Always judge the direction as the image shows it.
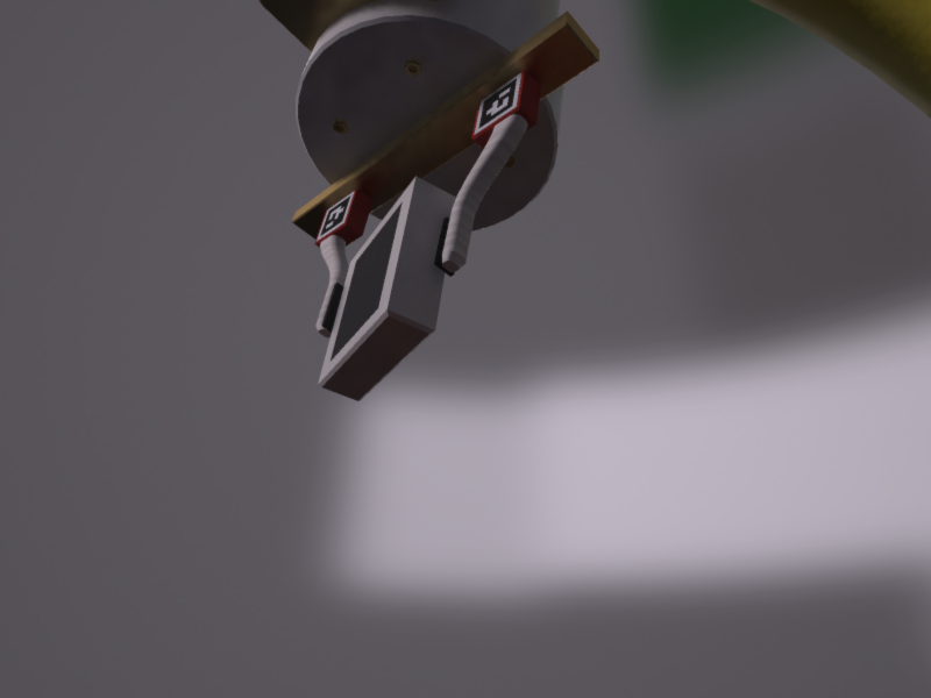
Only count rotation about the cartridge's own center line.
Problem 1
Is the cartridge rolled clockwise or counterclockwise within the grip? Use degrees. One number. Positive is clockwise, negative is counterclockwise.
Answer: -15

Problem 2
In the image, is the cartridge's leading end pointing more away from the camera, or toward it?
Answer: Toward

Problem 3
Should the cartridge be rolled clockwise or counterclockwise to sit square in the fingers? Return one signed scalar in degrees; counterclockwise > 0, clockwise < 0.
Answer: -15
